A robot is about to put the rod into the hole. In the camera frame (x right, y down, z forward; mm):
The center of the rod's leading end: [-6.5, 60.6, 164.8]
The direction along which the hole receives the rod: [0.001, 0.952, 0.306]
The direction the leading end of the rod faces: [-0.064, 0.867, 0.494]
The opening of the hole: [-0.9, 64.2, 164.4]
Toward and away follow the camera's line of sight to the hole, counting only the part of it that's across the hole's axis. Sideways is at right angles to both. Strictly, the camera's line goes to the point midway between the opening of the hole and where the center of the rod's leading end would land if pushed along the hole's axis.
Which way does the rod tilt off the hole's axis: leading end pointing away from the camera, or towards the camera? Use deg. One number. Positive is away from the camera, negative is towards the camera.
12

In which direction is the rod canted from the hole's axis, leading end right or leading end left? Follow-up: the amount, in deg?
left, 3 degrees

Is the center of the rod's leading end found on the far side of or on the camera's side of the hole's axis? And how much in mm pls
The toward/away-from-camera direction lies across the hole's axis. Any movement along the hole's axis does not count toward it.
far side, 1.6 mm

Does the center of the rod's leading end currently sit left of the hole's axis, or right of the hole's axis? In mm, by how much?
left, 5.5 mm
